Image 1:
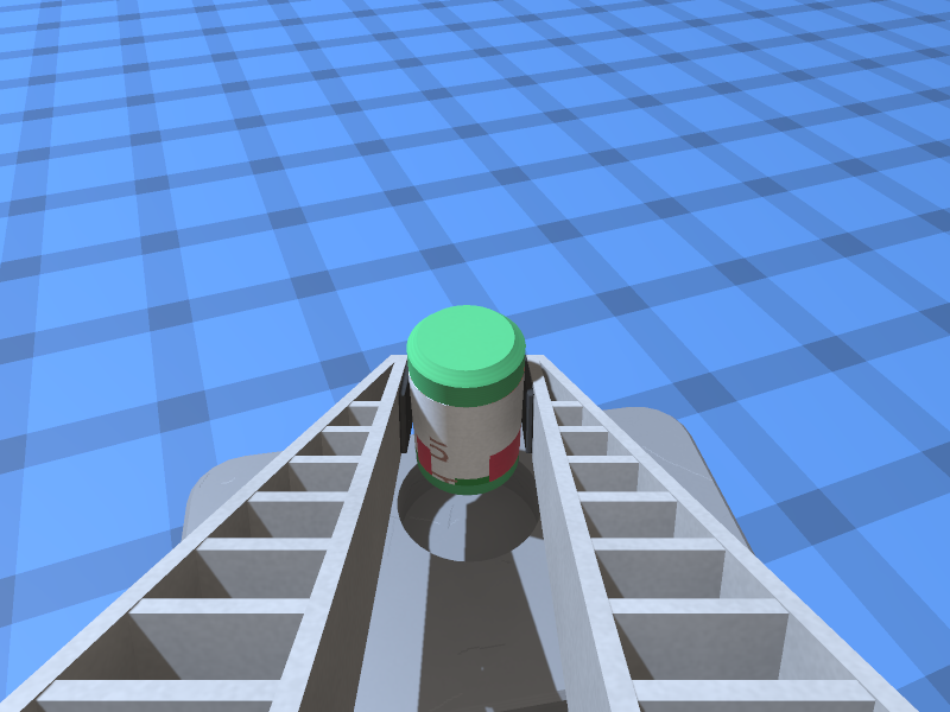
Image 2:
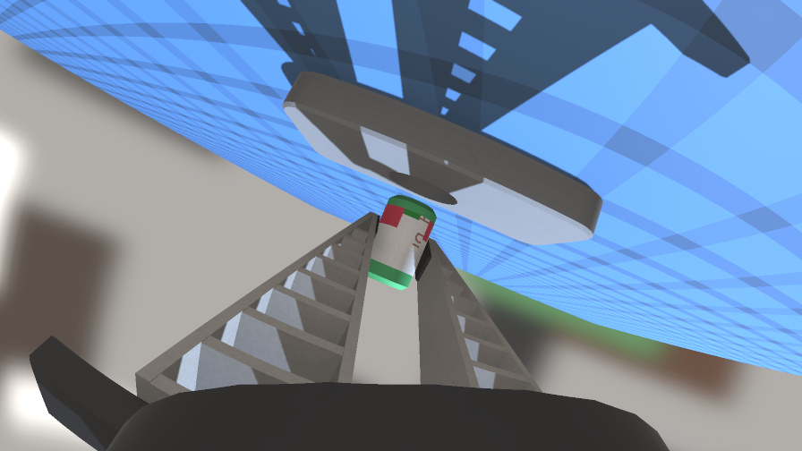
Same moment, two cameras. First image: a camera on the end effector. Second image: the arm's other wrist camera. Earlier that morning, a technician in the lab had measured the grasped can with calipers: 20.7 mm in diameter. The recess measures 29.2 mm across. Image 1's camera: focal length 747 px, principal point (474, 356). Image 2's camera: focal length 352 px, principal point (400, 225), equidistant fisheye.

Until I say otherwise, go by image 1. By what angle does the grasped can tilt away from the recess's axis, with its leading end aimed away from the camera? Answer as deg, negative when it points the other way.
3
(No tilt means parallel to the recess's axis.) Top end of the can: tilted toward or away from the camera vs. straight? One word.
toward
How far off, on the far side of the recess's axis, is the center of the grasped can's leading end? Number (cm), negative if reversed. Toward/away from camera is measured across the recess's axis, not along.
0.57
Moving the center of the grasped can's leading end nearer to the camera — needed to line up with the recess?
Yes
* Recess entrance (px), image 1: (469, 499)
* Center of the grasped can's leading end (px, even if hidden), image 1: (467, 459)
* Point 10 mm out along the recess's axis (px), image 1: (469, 467)
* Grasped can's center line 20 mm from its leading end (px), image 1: (466, 391)
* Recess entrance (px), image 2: (422, 188)
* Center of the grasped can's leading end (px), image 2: (414, 203)
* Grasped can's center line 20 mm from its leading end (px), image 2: (395, 249)
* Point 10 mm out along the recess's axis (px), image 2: (412, 212)
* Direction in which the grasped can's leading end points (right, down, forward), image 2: [0.39, -0.91, 0.13]
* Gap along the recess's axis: 0.57 cm
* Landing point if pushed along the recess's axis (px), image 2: (420, 191)
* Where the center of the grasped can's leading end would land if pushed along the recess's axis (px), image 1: (467, 477)
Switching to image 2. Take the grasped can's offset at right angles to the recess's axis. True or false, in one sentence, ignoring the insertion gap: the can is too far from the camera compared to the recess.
True, it is too far from the camera.
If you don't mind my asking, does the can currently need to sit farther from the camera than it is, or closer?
closer
